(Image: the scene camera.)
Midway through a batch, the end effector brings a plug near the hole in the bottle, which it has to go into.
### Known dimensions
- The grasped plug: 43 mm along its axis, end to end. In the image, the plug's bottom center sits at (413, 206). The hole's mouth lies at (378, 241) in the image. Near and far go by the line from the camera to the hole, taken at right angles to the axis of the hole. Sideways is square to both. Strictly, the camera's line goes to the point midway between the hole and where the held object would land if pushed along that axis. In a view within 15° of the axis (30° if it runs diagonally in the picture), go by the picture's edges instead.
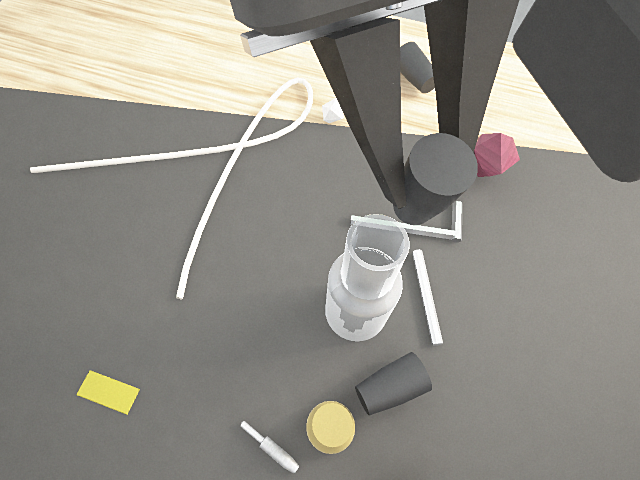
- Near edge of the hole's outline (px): (369, 264)
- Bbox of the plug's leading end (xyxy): [393, 188, 432, 225]
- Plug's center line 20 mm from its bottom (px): (425, 188)
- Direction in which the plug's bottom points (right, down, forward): [-0.07, 0.31, 0.95]
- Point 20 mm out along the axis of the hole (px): (384, 222)
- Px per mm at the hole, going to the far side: 1.8
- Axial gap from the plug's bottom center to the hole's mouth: 9.8 mm
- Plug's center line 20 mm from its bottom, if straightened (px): (422, 183)
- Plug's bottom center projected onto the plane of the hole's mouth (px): (408, 216)

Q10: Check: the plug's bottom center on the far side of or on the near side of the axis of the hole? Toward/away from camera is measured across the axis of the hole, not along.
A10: Far side

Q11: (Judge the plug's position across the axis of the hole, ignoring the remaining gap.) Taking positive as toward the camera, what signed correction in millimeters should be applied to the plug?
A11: +19.1 mm

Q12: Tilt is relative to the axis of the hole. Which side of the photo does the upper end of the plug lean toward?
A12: The right.

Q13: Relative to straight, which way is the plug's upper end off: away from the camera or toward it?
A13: Its upper end is off toward the camera.
